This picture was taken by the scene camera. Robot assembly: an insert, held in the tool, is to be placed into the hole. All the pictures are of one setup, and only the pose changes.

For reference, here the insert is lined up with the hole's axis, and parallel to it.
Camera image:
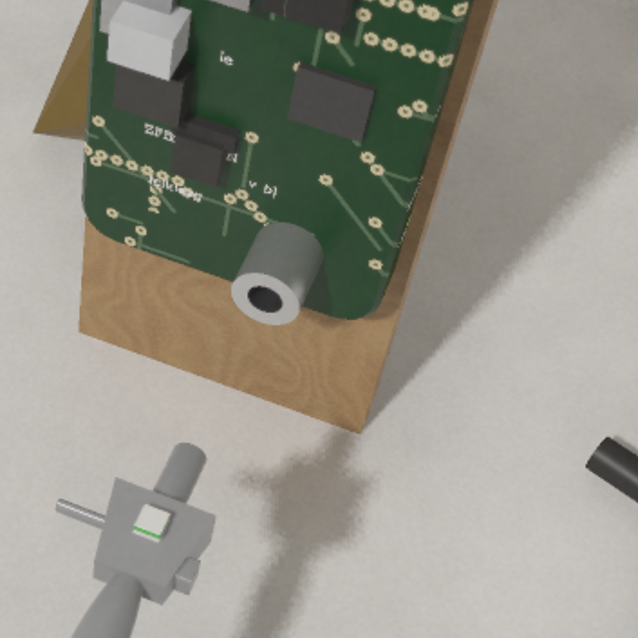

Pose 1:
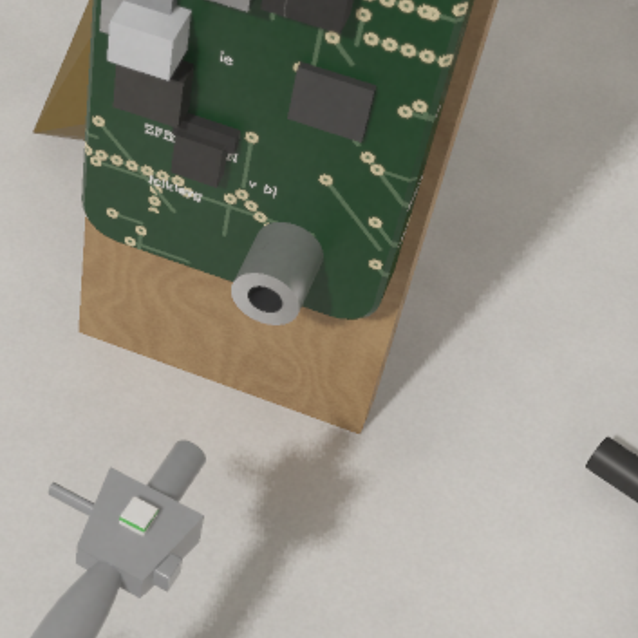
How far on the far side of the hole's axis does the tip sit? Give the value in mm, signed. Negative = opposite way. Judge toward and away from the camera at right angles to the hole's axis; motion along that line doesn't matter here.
0.0
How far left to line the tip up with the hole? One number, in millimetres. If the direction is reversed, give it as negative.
0.0
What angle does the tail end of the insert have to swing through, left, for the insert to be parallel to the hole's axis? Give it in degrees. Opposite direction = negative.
-7

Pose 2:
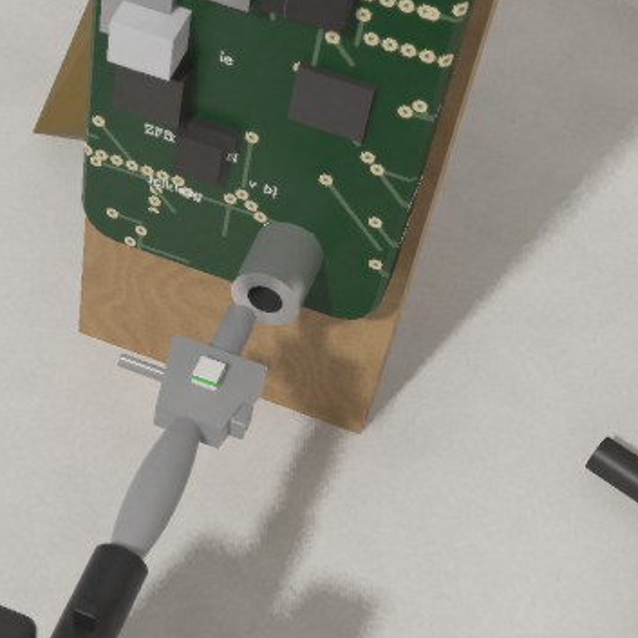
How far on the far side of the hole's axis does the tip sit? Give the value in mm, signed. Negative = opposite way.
2.2
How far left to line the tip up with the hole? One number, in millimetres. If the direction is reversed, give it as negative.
-1.9
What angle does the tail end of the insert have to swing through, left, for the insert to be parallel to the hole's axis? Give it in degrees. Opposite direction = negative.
0

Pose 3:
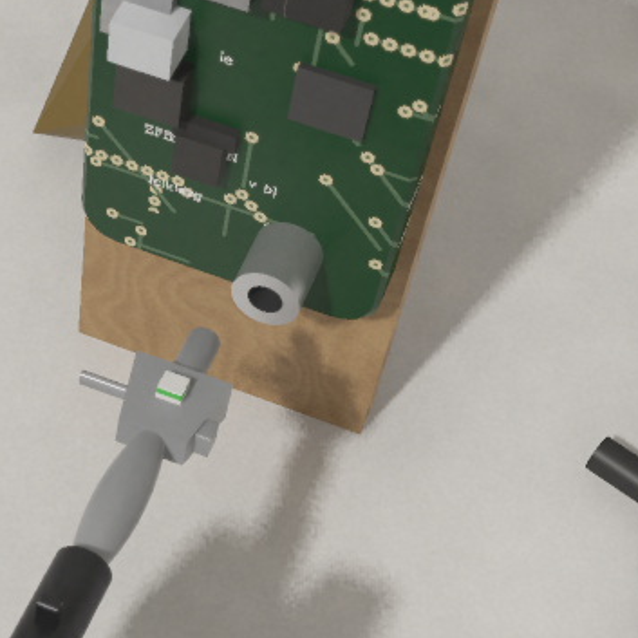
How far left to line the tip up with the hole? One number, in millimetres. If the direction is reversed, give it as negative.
-5.0

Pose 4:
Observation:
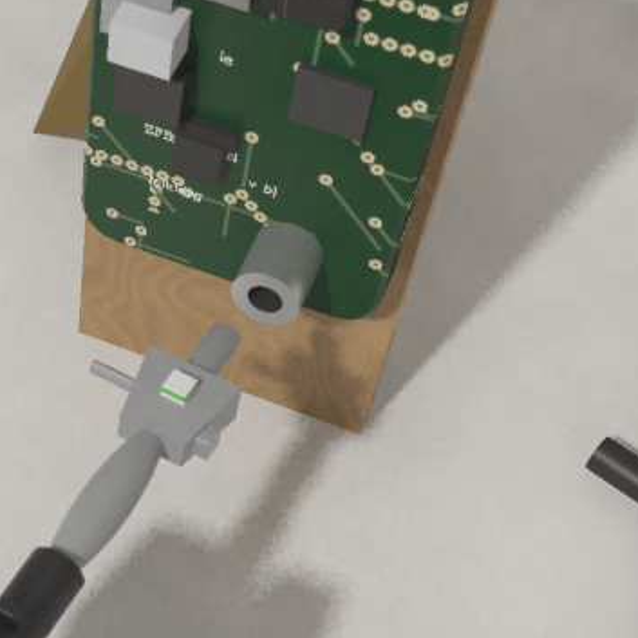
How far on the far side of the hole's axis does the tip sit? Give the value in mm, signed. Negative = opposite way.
-2.8
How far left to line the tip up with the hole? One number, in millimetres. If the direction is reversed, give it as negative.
-2.6
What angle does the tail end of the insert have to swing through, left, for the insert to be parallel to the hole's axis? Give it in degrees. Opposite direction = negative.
-7

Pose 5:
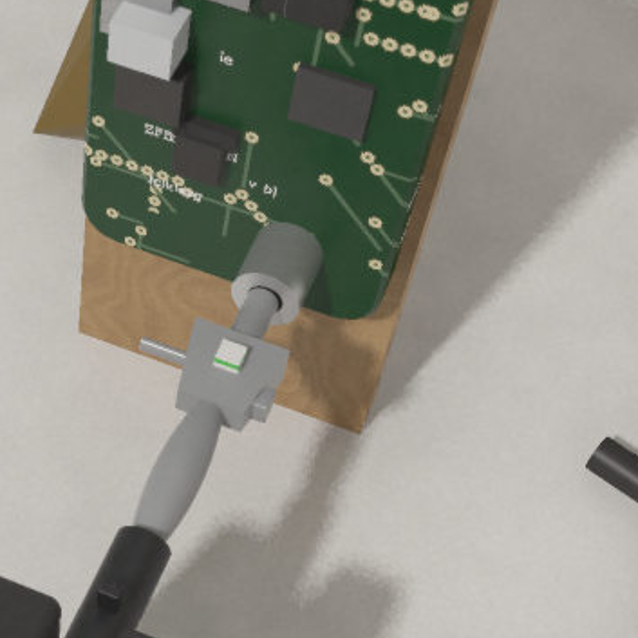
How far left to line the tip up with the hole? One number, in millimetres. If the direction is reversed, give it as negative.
-0.2
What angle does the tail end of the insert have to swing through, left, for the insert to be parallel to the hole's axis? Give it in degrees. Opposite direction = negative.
0

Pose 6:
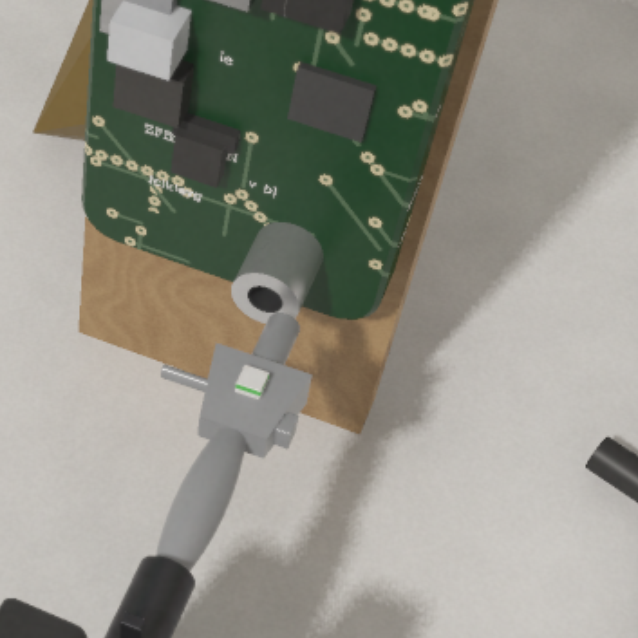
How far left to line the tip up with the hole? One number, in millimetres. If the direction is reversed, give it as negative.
3.9
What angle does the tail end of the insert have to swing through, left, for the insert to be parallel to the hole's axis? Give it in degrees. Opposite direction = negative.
0

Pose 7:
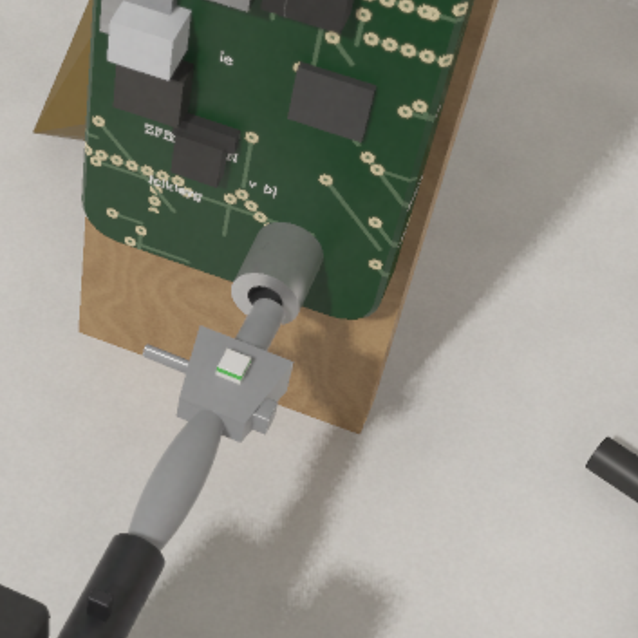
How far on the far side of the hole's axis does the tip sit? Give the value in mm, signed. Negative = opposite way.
-0.4
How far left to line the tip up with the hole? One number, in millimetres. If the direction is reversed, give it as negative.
1.2
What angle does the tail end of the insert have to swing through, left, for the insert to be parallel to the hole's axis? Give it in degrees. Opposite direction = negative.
-2
